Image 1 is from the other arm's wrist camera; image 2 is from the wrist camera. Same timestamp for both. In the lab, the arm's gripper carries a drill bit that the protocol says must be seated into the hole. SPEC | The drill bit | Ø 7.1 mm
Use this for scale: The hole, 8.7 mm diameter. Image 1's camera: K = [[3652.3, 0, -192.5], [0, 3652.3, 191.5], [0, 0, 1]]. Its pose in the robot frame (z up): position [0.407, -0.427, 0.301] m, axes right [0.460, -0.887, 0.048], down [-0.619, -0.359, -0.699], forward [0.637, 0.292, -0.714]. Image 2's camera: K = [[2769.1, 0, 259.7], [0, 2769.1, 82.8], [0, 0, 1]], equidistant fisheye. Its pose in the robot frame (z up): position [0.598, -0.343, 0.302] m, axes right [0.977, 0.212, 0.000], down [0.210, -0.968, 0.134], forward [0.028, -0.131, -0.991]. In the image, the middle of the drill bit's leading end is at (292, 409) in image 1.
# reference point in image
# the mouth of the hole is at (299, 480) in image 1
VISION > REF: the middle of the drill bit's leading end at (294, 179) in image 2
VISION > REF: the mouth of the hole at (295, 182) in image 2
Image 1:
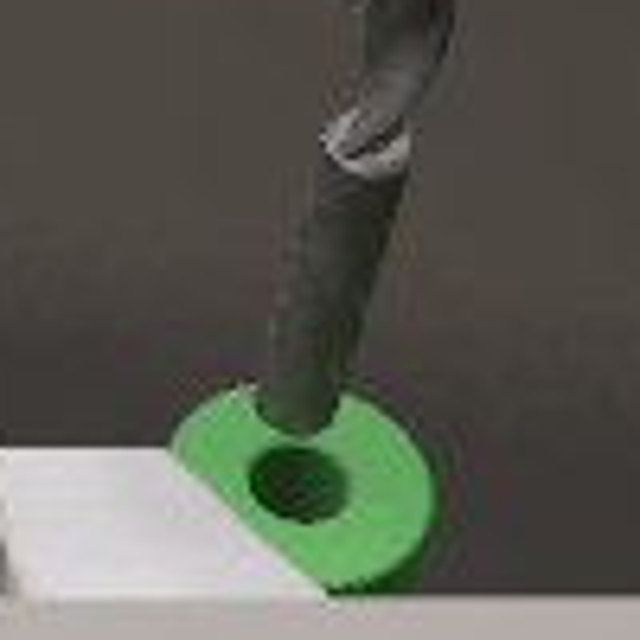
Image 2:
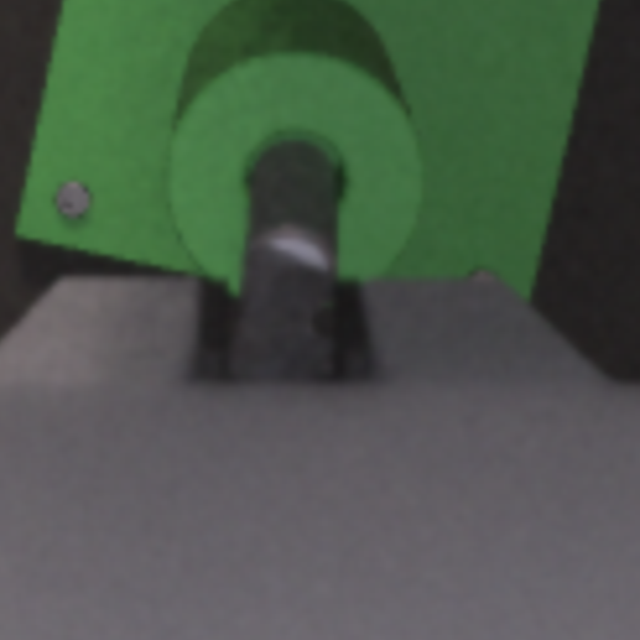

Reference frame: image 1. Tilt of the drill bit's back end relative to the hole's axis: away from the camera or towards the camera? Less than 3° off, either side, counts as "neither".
neither
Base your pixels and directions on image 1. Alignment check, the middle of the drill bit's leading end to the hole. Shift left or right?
Right
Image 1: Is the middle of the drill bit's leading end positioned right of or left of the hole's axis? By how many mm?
Left, 1.8 mm
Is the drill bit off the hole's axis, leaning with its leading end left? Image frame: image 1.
Yes
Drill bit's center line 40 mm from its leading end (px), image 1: (389, 76)
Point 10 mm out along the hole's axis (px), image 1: (317, 403)
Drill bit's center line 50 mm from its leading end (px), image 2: (287, 337)
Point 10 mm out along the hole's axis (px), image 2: (296, 202)
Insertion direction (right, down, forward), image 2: [0.00, -0.13, 0.99]
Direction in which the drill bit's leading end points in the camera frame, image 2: [0.02, -0.18, 0.98]
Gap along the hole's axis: 8.8 mm
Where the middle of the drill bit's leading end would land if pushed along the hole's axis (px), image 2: (292, 162)
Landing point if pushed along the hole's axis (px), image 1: (278, 477)
